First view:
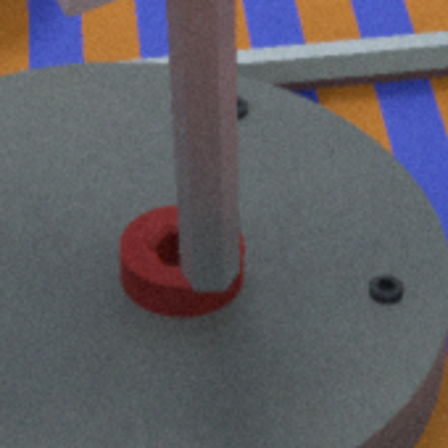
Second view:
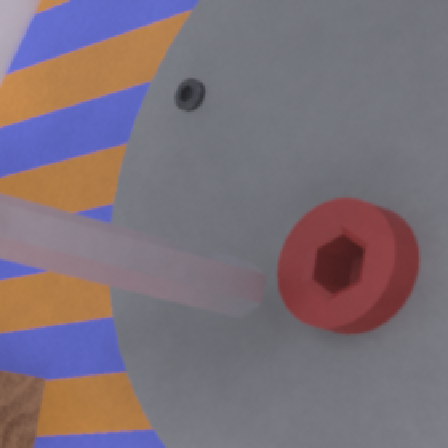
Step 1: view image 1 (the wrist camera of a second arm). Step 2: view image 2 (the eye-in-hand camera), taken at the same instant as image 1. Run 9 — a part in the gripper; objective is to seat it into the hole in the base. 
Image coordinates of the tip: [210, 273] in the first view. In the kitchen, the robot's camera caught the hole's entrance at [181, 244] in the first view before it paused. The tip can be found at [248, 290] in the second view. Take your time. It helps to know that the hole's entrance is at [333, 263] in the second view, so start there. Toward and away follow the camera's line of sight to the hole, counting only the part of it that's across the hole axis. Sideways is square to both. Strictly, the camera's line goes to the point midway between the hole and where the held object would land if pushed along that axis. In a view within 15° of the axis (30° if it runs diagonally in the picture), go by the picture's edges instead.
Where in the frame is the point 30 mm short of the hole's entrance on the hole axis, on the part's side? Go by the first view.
[181, 30]
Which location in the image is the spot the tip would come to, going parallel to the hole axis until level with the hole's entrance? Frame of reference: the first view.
[210, 294]
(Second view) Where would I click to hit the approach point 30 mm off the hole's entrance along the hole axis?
[158, 208]
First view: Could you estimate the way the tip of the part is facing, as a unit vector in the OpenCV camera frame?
[0.08, 0.66, 0.75]
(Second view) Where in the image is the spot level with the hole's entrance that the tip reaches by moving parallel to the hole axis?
[265, 295]
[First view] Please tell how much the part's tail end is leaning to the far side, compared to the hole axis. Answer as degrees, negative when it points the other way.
-9
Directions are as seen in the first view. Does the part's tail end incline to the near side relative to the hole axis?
Yes
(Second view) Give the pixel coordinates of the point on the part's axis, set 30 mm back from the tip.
[38, 236]
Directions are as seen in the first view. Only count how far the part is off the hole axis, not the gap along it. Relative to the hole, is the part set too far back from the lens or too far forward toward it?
Too far forward toward the lens, 8 mm.
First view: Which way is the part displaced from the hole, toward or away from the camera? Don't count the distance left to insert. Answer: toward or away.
toward
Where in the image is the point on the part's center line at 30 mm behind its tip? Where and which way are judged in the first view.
[203, 81]
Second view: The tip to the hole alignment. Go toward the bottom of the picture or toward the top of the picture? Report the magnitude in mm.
Up, 6 mm
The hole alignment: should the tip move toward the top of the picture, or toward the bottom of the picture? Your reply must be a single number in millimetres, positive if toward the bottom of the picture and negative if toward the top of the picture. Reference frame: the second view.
-6
